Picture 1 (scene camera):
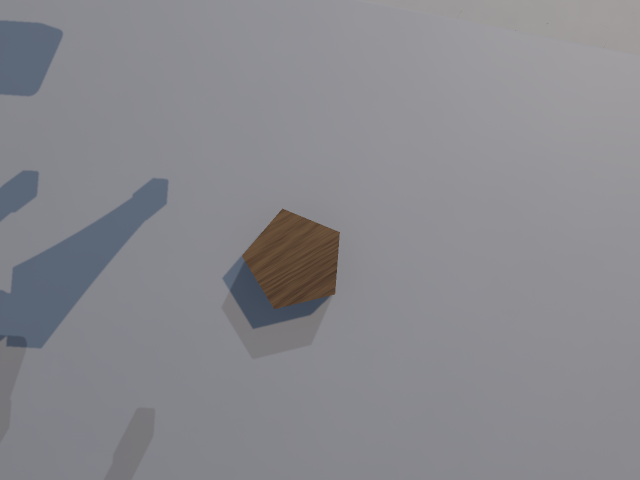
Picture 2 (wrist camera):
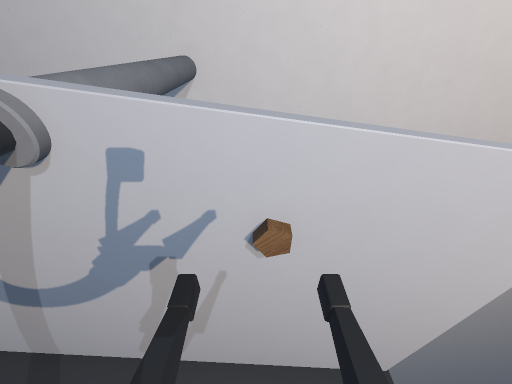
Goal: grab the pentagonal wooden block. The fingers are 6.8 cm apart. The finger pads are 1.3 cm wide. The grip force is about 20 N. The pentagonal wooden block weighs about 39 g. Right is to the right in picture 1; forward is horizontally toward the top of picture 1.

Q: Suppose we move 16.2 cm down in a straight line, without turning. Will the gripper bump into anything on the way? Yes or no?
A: No
